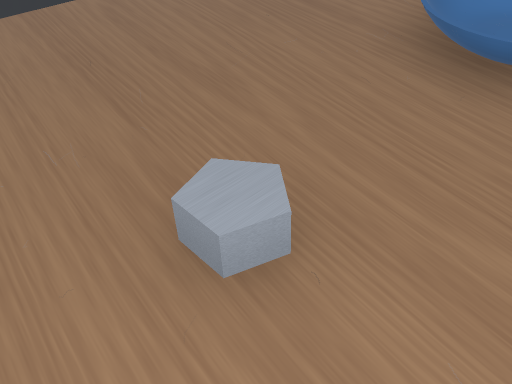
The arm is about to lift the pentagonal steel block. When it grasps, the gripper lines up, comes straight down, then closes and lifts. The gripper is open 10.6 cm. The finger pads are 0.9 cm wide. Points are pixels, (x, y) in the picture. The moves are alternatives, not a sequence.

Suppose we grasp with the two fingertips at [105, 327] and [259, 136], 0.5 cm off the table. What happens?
It's held firmly, and lifts cleanly.

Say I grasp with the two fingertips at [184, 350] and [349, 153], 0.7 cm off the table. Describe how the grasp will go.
It slips out as the fingers close.

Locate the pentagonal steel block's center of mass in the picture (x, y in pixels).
[236, 213]

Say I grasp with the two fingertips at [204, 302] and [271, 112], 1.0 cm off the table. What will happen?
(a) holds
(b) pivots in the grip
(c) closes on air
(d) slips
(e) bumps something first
a

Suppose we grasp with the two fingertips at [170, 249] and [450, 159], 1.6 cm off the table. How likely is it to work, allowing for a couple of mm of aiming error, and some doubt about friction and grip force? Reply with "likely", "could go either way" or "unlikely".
could go either way

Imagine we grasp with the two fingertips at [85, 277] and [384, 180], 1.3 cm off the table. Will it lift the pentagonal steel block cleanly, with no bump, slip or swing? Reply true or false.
true

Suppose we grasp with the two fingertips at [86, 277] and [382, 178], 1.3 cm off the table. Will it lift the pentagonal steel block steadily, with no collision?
Yes

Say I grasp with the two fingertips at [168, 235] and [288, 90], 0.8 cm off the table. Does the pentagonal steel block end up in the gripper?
No.

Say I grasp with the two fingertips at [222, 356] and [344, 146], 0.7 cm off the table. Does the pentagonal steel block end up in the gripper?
No.

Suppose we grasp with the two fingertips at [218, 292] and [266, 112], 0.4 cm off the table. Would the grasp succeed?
Yes.

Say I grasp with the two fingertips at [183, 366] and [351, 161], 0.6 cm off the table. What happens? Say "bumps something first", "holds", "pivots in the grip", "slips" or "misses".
slips

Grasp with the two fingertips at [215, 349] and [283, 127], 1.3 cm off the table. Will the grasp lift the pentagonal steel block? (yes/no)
yes
